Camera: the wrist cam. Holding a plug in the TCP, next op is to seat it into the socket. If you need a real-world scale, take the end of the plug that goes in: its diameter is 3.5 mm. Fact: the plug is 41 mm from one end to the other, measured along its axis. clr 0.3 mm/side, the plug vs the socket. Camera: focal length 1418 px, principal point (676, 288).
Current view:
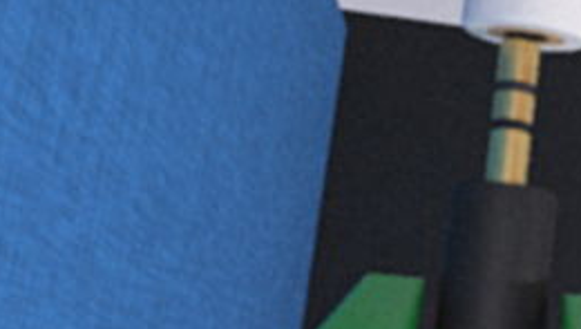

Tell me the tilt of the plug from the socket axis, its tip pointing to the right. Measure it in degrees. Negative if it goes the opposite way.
-1

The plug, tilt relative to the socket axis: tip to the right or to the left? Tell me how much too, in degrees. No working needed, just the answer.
Left, 1°

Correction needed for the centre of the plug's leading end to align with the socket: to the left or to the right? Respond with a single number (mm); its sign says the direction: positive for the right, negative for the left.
0.4

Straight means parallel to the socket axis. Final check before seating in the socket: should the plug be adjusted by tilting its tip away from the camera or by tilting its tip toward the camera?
It should be adjusted by tilting its tip 6° toward the camera.

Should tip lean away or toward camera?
toward

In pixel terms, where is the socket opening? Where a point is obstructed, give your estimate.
(526, 36)

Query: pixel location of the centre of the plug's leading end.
(520, 40)

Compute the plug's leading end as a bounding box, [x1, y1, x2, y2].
[507, 35, 534, 44]

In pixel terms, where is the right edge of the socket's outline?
(549, 39)

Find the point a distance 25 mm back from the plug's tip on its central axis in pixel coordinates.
(491, 315)

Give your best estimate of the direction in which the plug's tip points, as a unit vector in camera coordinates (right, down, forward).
[0.09, -0.99, 0.15]

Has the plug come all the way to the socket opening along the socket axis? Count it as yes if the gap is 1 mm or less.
Yes

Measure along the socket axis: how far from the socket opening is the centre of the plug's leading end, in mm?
0.3 mm

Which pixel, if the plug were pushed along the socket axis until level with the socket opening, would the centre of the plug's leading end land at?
(521, 37)

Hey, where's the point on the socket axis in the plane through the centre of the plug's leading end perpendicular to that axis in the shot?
(525, 39)
